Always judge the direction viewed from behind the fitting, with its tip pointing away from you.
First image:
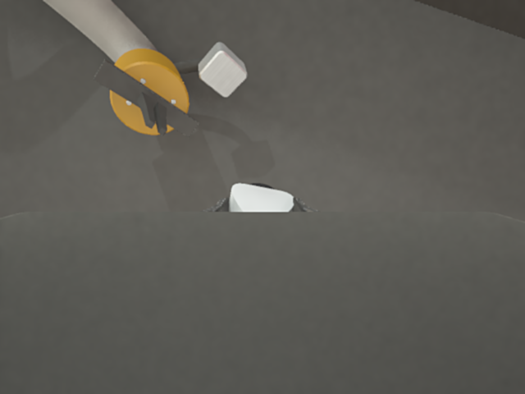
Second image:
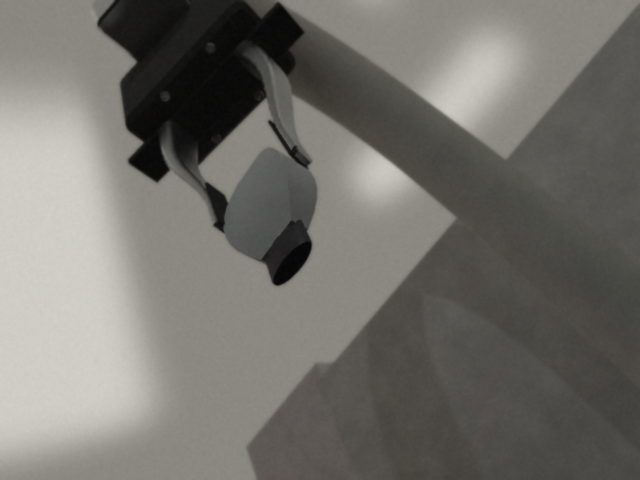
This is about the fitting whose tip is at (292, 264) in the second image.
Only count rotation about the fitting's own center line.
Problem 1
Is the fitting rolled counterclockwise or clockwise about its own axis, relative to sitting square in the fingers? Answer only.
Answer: clockwise
